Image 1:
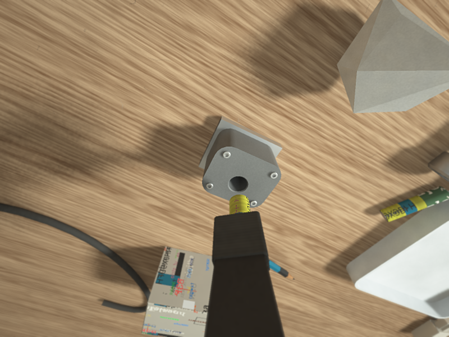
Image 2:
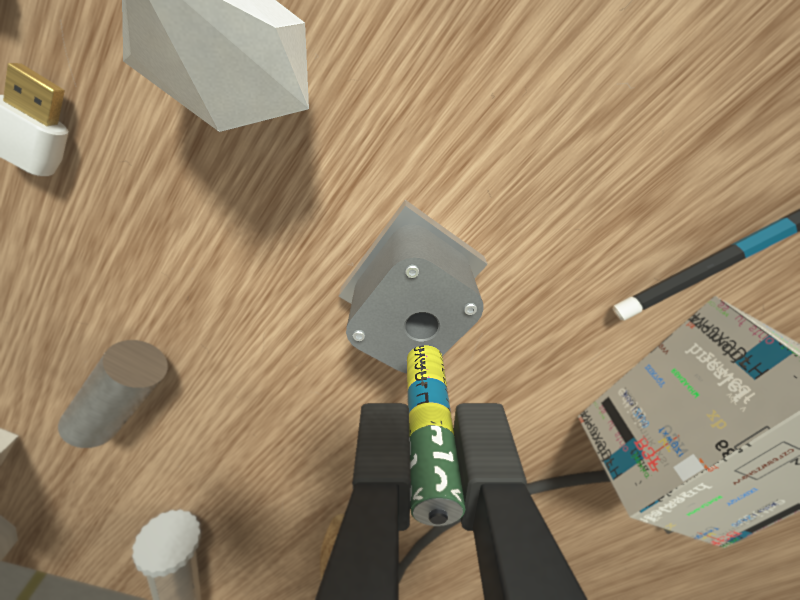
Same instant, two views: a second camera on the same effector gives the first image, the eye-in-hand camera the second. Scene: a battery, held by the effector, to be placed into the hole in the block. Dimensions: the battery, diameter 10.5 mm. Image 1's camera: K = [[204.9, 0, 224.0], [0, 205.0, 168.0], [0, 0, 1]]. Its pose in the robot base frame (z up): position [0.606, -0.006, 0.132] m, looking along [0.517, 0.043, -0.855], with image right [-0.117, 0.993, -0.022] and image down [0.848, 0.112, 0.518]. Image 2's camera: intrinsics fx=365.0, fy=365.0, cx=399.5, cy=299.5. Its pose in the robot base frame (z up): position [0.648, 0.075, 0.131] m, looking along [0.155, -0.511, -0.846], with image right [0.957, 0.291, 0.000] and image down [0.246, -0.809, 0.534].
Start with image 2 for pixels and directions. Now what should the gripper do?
It's lined up and straight, so slide it straight in.
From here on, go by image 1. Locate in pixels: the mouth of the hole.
(238, 184)
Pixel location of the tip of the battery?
(239, 201)
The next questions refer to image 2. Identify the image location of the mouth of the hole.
(421, 327)
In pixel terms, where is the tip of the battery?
(424, 358)
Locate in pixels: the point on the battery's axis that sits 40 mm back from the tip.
(436, 492)
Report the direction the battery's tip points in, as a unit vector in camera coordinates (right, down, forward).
[0.00, -0.53, 0.85]
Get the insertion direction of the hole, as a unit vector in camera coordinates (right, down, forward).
[0.00, -0.53, 0.85]
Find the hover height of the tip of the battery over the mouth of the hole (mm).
15.5 mm
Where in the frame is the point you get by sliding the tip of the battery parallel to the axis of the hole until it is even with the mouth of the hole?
(421, 326)
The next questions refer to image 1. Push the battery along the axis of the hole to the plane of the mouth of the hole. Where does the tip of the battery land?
(238, 184)
